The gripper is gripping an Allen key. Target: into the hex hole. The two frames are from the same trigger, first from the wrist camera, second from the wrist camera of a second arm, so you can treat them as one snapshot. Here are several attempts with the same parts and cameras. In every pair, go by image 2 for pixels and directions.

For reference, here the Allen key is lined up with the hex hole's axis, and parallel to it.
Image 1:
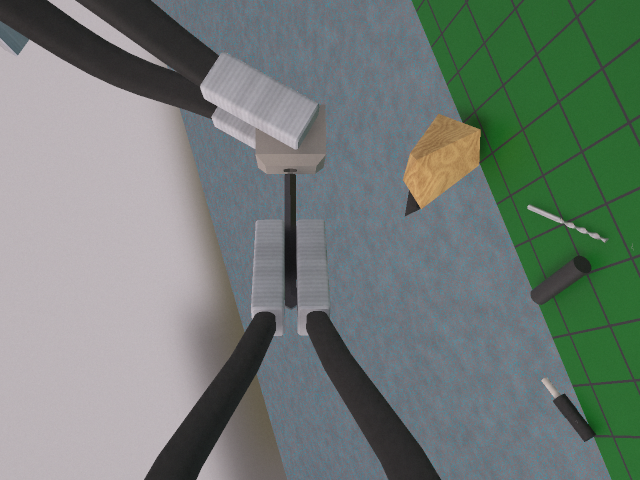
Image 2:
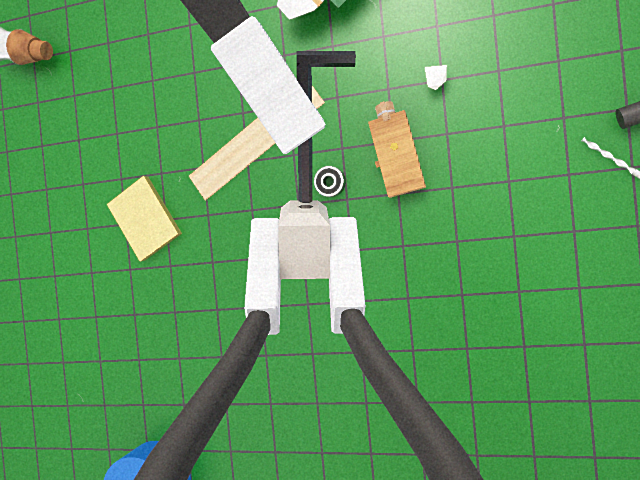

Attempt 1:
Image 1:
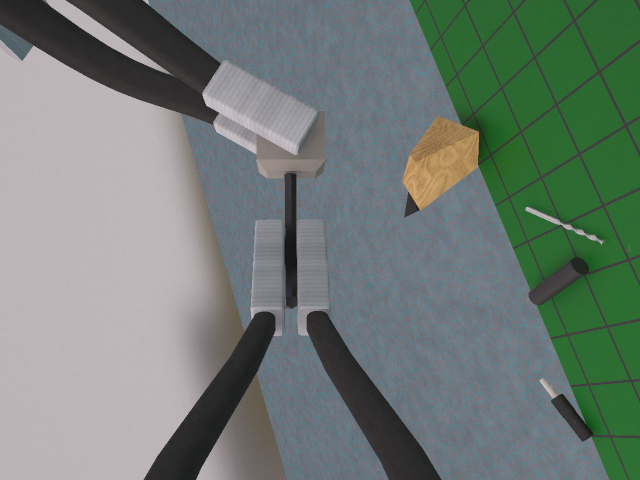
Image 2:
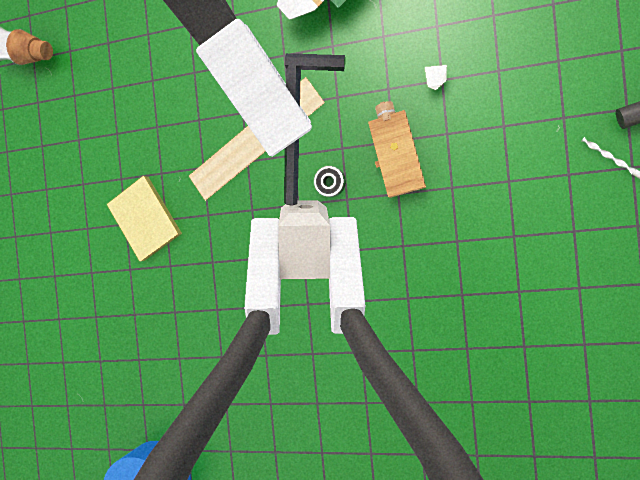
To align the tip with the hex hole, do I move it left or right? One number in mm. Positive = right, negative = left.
3.8
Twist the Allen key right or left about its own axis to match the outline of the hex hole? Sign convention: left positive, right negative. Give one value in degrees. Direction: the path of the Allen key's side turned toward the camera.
-10
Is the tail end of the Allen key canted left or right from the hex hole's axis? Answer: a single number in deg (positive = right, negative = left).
2
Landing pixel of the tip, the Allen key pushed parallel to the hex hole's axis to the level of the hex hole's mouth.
(290, 206)
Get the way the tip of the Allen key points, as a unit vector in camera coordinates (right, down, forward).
[-0.04, 0.95, 0.30]
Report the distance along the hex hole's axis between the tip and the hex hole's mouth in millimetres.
0.7 mm

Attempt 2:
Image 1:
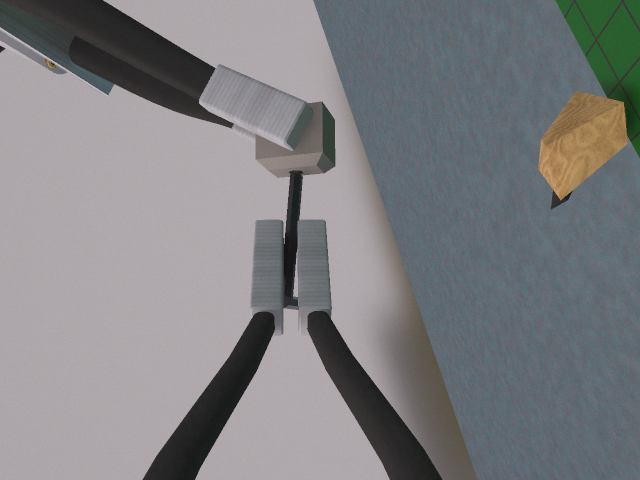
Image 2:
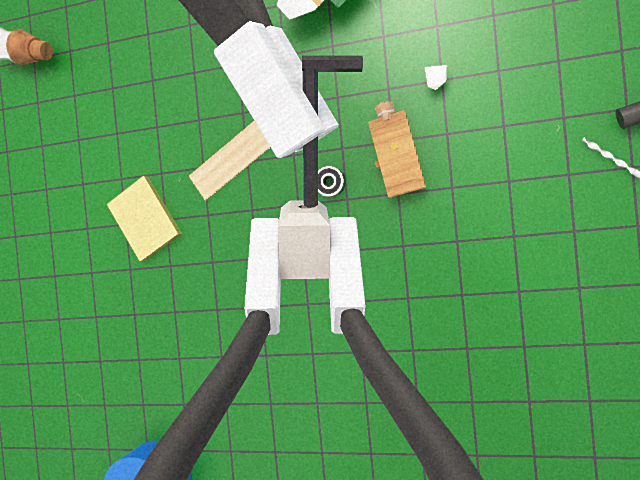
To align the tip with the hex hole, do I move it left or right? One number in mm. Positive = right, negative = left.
-1.3
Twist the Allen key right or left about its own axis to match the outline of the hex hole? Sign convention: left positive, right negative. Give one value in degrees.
-2
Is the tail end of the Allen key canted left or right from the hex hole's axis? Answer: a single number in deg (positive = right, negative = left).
0
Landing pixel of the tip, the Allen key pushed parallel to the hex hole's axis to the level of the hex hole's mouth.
(310, 206)
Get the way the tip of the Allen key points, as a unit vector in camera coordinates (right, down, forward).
[0.00, 0.92, 0.38]
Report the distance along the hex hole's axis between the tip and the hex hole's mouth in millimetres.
0.3 mm

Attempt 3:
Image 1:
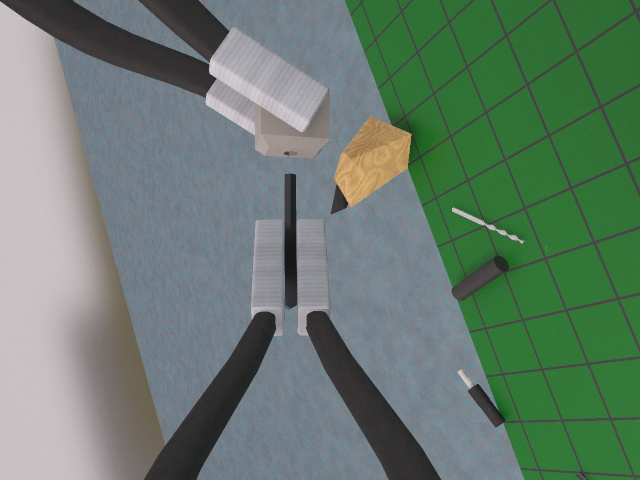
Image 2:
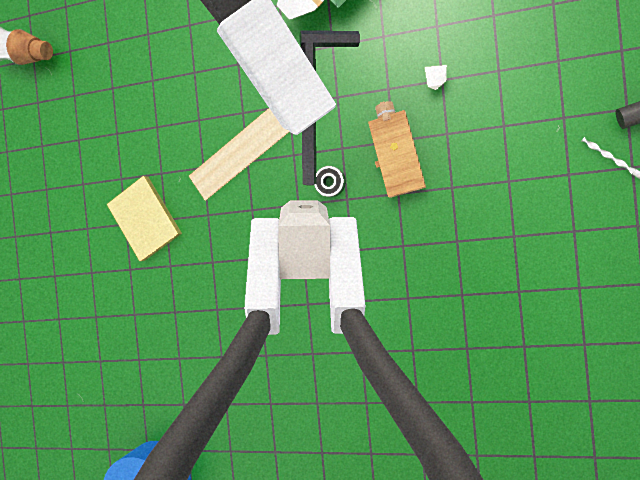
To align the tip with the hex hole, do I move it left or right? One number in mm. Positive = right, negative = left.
-1.0
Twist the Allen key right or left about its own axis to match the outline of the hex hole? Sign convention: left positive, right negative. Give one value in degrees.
8
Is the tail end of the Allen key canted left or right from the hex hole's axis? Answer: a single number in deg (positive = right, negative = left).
0
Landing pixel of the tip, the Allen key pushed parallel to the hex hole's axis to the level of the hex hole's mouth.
(309, 206)
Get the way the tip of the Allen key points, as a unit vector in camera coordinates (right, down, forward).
[0.00, 0.96, 0.30]
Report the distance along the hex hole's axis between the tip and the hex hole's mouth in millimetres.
5.7 mm

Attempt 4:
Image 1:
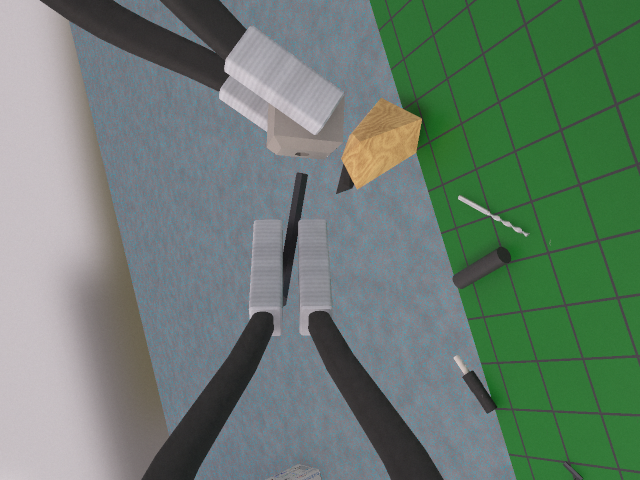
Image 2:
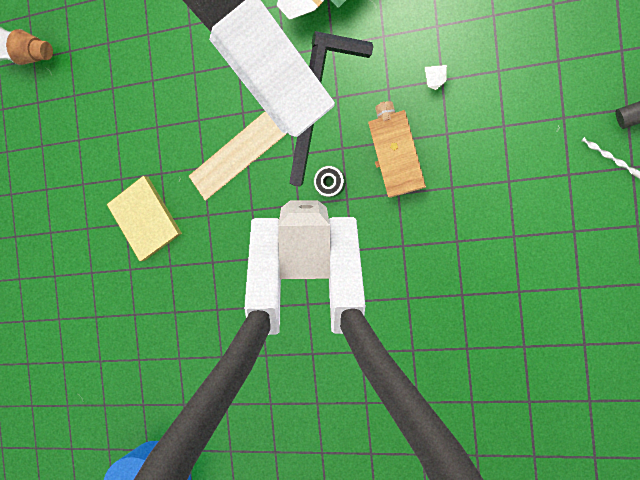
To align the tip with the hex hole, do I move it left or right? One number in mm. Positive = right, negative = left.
2.3
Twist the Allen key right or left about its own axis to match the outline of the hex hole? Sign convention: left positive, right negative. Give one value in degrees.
11
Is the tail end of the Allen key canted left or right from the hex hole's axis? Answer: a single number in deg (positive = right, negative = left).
11
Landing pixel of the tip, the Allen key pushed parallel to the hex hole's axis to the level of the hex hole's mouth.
(296, 207)
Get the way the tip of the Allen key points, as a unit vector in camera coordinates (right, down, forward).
[-0.18, 0.91, 0.37]
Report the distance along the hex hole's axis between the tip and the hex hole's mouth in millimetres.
5.7 mm
